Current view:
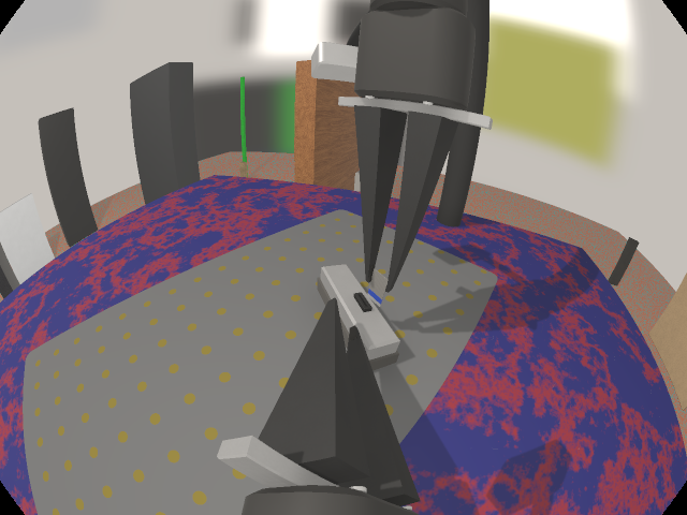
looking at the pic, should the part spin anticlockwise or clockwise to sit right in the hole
clockwise
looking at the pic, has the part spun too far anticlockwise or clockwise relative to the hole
anticlockwise
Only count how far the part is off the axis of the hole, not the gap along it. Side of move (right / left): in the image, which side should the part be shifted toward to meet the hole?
Left
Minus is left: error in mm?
8.7 mm
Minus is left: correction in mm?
-8.7 mm
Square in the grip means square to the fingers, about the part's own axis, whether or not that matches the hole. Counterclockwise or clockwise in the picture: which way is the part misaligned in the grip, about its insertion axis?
clockwise
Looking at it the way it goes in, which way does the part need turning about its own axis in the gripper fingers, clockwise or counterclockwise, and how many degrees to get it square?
10° counterclockwise
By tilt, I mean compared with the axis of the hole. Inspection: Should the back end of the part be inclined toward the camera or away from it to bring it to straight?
The back end should be inclined 15° away from the camera.
